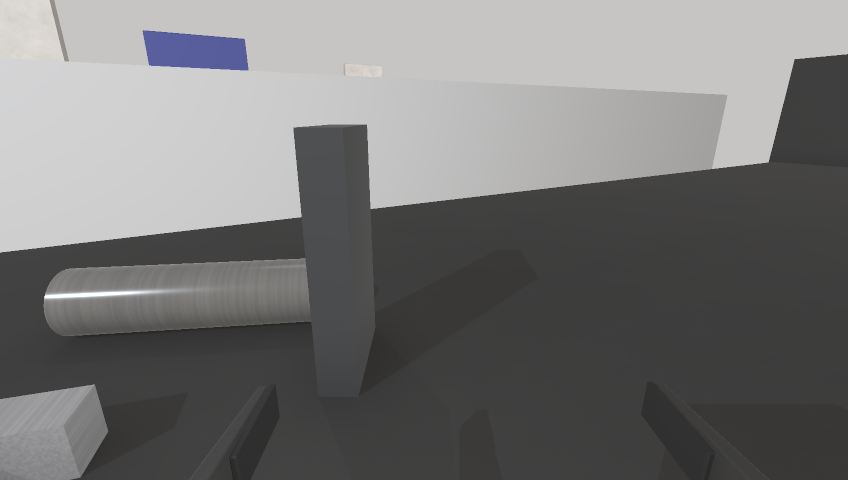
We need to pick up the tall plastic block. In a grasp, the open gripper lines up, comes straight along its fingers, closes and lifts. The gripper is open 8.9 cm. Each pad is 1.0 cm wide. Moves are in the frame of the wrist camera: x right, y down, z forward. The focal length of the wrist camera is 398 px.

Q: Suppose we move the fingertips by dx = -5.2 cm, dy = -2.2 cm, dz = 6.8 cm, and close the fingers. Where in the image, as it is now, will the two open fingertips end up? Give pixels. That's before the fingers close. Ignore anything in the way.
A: (214, 281) and (429, 280)

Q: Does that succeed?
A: No.
